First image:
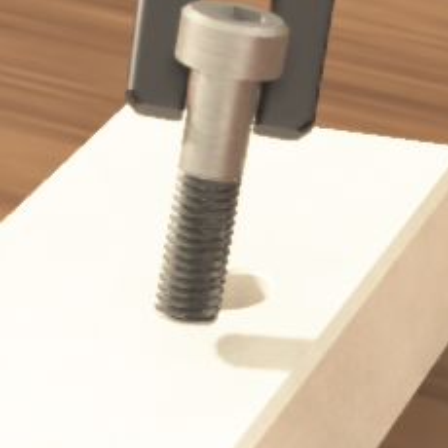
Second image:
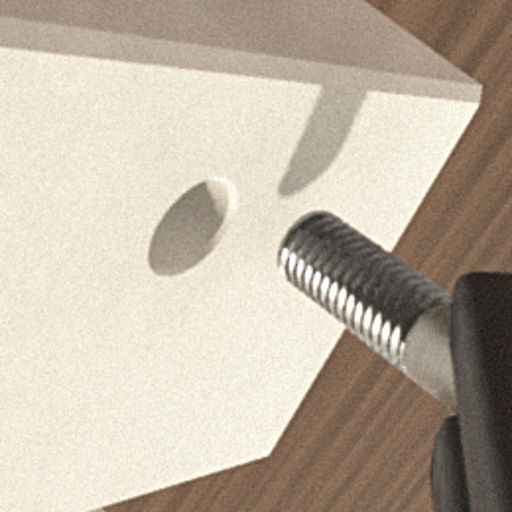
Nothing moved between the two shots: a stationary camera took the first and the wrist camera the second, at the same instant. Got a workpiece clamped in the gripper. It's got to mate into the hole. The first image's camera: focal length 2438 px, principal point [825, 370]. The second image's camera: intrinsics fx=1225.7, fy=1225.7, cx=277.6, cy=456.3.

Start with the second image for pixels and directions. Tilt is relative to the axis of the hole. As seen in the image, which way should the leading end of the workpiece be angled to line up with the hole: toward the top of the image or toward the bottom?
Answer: top
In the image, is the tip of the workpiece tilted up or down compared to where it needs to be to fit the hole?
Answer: down
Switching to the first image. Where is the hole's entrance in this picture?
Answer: [233, 288]
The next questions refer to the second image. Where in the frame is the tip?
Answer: [308, 246]
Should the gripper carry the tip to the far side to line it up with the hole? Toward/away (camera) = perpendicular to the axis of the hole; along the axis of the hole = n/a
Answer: no
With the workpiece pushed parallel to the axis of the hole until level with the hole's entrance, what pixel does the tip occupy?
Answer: [280, 222]
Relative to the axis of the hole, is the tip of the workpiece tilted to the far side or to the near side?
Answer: far side
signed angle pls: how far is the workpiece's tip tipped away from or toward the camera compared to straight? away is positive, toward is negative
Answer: +18°
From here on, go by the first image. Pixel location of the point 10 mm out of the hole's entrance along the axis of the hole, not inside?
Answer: [225, 220]
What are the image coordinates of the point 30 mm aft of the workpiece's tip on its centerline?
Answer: [226, 80]
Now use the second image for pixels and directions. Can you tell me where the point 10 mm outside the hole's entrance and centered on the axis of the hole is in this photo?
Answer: [271, 295]
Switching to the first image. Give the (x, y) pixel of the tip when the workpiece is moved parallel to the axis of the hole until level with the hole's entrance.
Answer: [189, 342]
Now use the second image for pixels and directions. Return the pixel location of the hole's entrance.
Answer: [193, 228]
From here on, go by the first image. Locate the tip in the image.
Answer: [186, 315]
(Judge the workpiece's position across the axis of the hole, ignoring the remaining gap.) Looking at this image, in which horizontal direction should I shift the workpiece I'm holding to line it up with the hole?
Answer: To the right.
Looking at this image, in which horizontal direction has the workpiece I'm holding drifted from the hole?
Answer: To the left.
